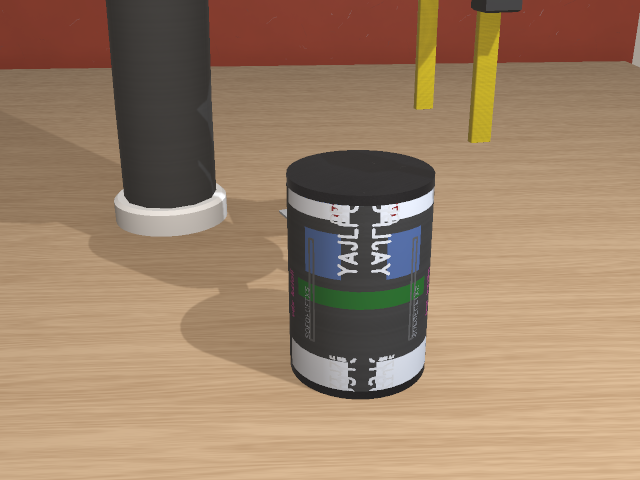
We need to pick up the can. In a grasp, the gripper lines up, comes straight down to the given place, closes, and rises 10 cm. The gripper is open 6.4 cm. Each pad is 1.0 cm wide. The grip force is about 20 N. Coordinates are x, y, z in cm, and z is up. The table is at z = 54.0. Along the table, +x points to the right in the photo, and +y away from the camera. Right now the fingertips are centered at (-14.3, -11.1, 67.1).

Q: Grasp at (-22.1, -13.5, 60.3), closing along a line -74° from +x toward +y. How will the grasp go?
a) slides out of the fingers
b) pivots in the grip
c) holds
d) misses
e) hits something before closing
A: a
